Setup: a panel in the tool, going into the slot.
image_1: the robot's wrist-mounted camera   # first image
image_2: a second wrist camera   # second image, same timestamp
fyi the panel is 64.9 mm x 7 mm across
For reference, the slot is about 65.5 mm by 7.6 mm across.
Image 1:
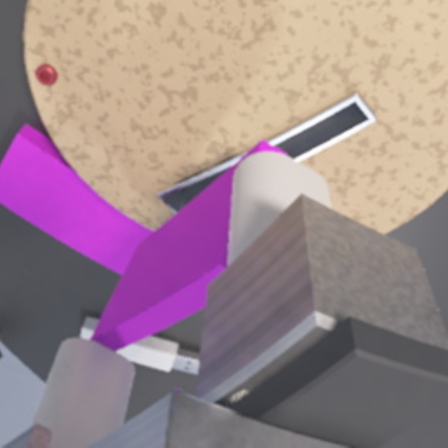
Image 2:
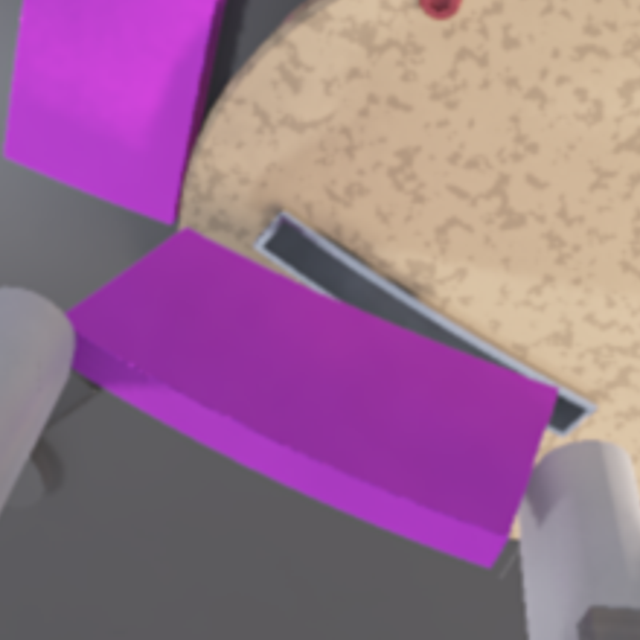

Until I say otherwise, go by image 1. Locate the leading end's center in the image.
(203, 206)
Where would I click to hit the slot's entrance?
(260, 164)
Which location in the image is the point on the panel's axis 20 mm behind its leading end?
(180, 263)
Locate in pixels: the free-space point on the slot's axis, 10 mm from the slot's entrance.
(256, 186)
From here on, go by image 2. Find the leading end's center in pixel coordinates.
(359, 327)
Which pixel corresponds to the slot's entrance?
(427, 337)
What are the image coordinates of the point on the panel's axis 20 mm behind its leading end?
(312, 390)
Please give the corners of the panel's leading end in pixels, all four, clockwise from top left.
(186, 225), (559, 386), (544, 417), (177, 257)
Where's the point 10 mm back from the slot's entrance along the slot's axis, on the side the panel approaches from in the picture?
(419, 369)
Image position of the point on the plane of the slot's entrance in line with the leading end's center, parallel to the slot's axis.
(374, 282)
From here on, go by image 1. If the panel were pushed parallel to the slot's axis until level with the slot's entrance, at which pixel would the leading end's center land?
(212, 174)
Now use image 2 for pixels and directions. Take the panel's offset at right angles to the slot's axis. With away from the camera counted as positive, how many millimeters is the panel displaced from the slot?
-9 mm
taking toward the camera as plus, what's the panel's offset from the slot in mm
+9 mm
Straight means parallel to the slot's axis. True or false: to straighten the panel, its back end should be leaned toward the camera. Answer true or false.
false
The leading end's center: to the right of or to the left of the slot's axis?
left
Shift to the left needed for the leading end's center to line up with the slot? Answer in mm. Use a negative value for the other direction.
-11
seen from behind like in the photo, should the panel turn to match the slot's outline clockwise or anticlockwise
clockwise
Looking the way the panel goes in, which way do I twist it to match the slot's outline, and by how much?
Clockwise, 18.8°
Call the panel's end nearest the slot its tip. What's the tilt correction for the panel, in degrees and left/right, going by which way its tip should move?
9.4° left
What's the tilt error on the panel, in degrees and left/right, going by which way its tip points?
9.4° right
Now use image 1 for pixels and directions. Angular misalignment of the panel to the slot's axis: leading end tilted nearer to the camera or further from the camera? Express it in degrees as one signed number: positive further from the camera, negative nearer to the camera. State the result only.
-7.9
